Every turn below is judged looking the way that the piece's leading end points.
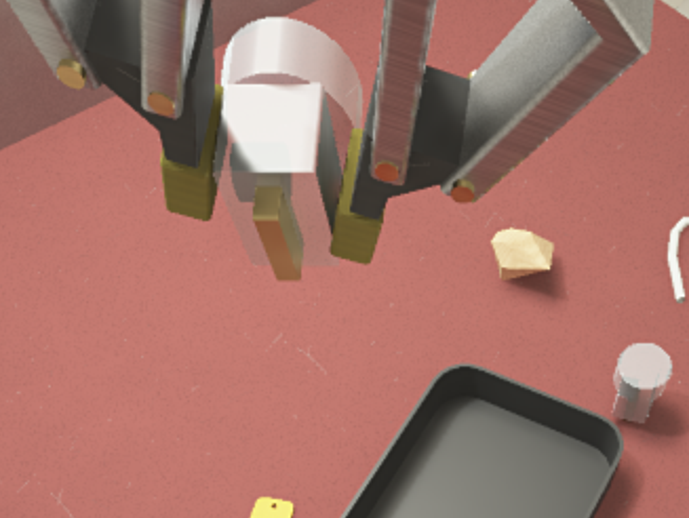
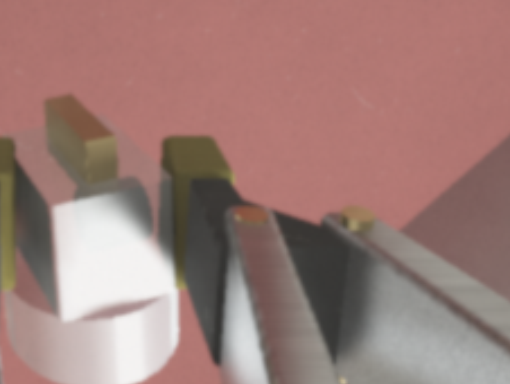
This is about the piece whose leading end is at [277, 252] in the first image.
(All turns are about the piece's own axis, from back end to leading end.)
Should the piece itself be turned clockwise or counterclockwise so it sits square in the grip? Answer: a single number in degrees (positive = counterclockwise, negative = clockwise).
+18
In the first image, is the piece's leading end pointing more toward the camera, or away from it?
Toward
